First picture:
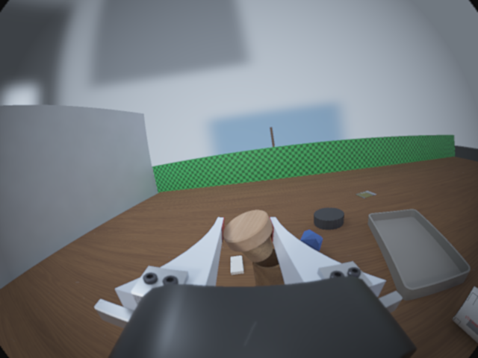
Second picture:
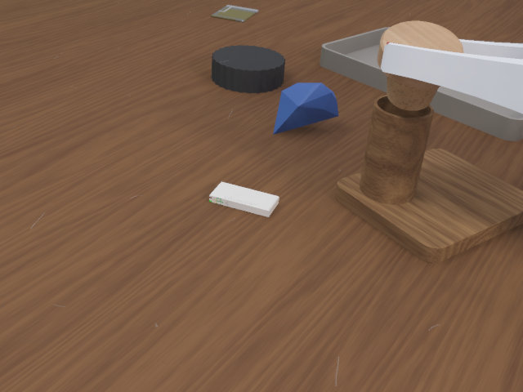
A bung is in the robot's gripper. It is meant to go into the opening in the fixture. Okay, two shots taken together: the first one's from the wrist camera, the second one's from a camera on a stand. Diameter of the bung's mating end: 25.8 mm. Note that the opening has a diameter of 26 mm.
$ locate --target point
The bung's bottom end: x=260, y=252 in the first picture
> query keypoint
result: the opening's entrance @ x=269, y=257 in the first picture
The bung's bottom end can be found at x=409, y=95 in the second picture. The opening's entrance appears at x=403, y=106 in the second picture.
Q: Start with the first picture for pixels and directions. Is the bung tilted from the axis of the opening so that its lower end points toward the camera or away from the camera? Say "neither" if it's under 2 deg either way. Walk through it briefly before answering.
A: Lower end at x=260, y=252
20 mm back along its center line: x=249, y=234
If it were straight, that would be at x=257, y=230
The difference has a component of 1.2 px toward the camera
At about 0.64 px/mm, that's 1.2 / 0.64 = 1.9 mm
Its tail end leans asin(1.9 / 20) = 5° that way, so its lower end points away from the camera
Answer: away

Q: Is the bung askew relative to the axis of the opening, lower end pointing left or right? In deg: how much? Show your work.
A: Lower end at x=260, y=252
20 mm back along its center line: x=249, y=234
If it were straight, that would be at x=257, y=230
The difference has a component of 8.1 px left
At about 1.35 px/mm, that's 8.1 / 1.35 = 6.0 mm
Its tail end leans asin(6.0 / 20) = 17° that way, so its lower end points right
Answer: right, 17 deg

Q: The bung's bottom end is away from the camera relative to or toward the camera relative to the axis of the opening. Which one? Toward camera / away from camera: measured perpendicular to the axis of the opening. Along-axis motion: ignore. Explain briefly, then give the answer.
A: The first picture: lower end at x=260, y=252, opening at x=269, y=257
The second picture: lower end at x=409, y=95, opening at x=403, y=106
Let g be the gap along the axis, d the offset away from the first picture's camera, and s the offset to the right in the first picture
s ≈ -6.9 mm
In the first picture it looks 4.8 mm out along the axis: 0.8 g + 0.6 d + 0.02 s = 4.8
In the second picture it looks 1.5 mm across the axis (right is positive): -0.98 d + 0.21 s = 1.5
Solving: g = 8.4 mm, d = -3.0 mm
Answer: toward

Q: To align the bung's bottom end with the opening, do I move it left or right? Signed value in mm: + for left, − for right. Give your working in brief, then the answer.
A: Lower end at x=260, y=252, opening at x=269, y=257
Gap along the axis ≈ 8.5 mm
Pushed straight in, it lands at x=261, y=260
Its miss has a component of 8.4 px left
Scale that way ≈ 1.23 px/mm
Offset = 8.4 / 1.23 = 6.8 mm
Answer: -6.8
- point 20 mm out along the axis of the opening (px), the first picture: x=267, y=237
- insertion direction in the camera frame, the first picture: [0.15, 0.97, 0.19]
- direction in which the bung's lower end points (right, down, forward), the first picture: [0.44, 0.86, 0.25]
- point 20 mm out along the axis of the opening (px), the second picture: x=411, y=66
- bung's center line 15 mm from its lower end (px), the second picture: x=415, y=70
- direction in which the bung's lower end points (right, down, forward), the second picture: [-0.02, 0.65, 0.76]
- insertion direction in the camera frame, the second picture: [-0.07, 0.85, 0.52]
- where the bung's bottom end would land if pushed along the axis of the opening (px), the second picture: x=405, y=112
